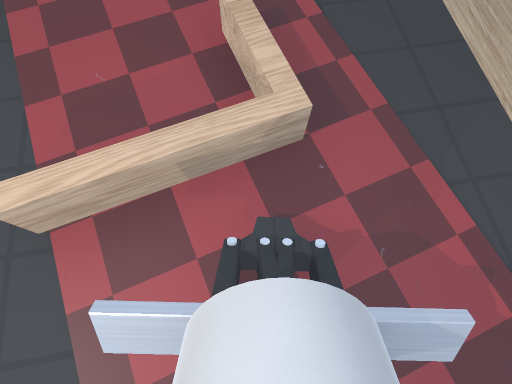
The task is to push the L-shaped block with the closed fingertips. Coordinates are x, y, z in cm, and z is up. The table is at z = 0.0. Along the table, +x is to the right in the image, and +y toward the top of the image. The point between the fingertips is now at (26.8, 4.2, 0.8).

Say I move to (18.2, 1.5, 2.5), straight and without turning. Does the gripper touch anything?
No

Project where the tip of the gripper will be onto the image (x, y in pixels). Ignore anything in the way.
(86, 273)

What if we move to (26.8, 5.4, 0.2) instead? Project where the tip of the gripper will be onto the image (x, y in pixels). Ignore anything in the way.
(271, 209)

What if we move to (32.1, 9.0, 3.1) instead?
(374, 127)
